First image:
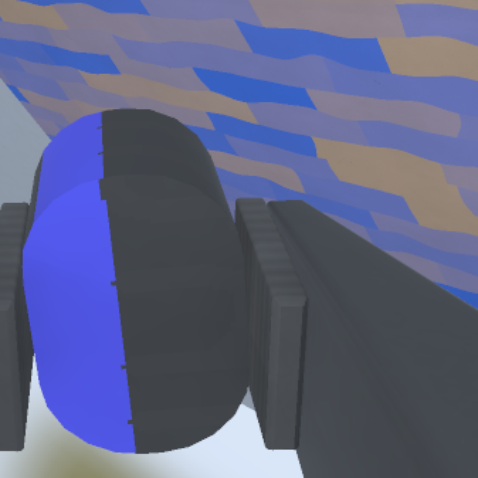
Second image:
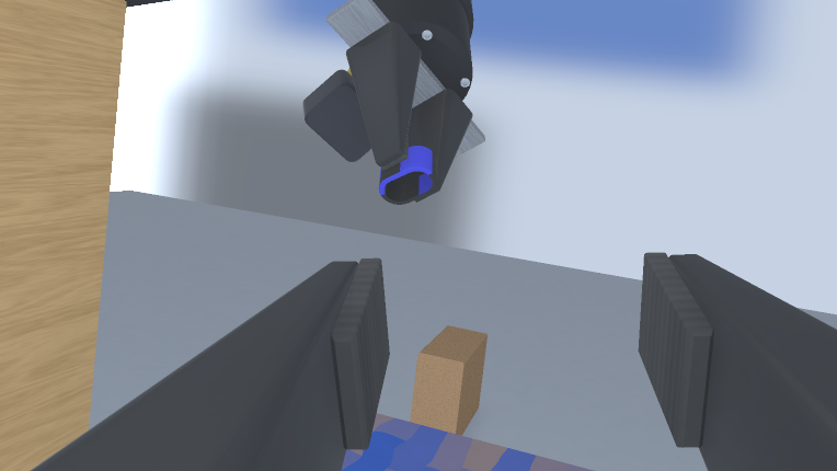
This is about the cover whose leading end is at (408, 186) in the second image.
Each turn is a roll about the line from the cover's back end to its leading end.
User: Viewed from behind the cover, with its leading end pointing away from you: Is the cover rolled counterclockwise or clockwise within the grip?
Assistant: Counterclockwise
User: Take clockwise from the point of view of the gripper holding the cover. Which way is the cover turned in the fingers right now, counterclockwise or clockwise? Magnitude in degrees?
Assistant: Counterclockwise, 5 deg
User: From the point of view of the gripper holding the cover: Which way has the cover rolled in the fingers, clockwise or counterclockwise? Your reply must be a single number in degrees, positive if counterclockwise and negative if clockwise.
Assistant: +5
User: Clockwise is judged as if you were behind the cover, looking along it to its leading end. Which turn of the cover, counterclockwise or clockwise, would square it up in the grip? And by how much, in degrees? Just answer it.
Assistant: Clockwise, 5 deg
